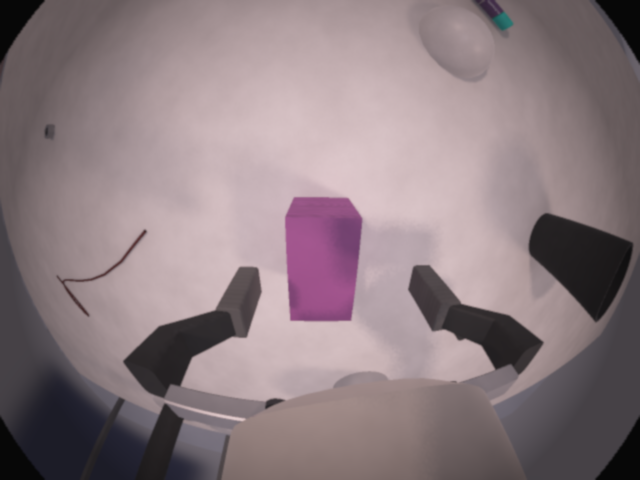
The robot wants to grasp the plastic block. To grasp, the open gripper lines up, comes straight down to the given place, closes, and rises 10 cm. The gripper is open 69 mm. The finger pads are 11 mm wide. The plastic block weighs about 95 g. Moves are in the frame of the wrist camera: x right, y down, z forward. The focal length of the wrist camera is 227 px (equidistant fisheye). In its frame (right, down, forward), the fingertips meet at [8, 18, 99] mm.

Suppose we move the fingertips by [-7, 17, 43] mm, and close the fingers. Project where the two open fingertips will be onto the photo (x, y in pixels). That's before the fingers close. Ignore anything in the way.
[267, 294] and [373, 294]

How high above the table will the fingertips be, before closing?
29 mm

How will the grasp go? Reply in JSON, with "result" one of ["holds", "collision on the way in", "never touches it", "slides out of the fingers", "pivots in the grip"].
{"result": "holds"}

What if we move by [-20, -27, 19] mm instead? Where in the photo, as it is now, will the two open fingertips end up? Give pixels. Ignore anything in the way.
[233, 222] and [361, 222]

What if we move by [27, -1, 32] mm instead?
[319, 269] and [428, 266]

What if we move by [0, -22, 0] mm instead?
[259, 231] and [410, 231]

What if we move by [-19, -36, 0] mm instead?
[222, 201] and [371, 199]
